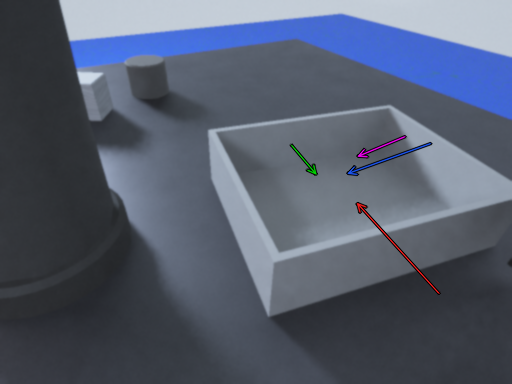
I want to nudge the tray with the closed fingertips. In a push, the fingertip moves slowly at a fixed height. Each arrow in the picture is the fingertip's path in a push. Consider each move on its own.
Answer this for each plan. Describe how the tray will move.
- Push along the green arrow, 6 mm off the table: It slides along with almost no turn.
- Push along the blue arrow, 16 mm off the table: It slides, and turns counterclockwise by about 10° (seen from above).
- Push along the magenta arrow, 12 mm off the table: It slides, and turns counterclockwise by about 10° (seen from above).
